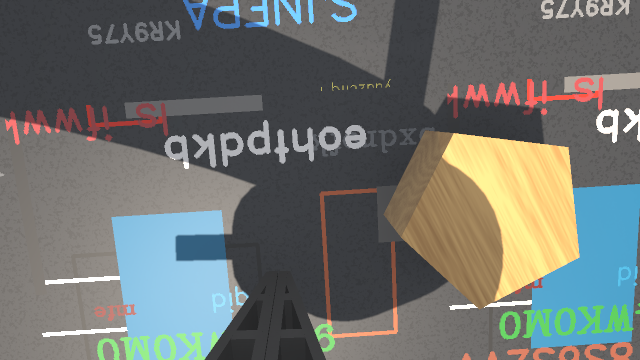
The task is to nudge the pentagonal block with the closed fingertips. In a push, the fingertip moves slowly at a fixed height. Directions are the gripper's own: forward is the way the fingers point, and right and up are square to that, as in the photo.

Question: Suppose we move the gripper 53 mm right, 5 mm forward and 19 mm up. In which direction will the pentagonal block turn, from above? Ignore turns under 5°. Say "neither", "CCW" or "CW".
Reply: neither
